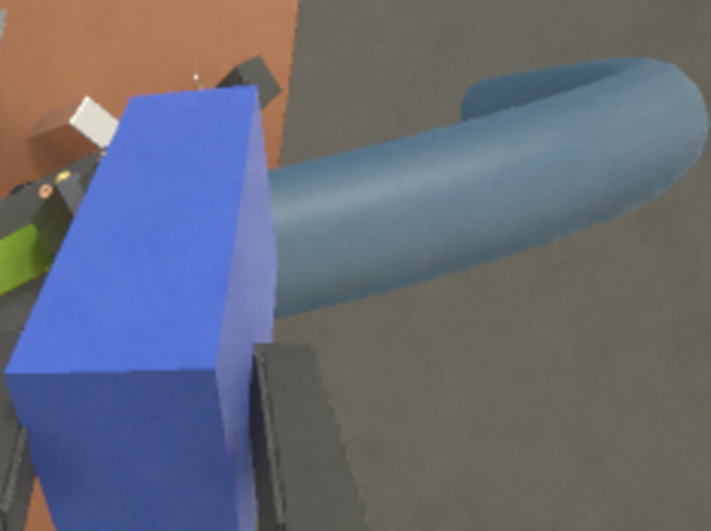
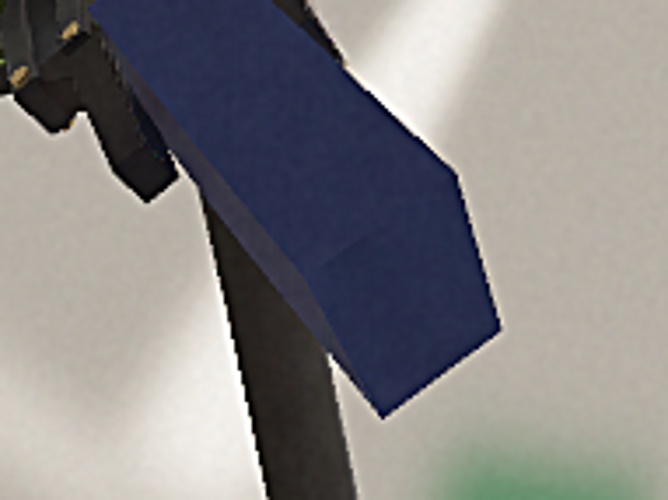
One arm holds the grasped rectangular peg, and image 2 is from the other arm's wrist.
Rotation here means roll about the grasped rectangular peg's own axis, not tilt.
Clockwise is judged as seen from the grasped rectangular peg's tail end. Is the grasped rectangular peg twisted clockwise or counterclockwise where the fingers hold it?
counterclockwise
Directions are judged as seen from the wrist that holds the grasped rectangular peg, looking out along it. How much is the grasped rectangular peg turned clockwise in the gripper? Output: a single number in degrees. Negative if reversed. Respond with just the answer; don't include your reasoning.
-11
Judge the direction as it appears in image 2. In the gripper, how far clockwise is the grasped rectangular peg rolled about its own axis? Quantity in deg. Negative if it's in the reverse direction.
11
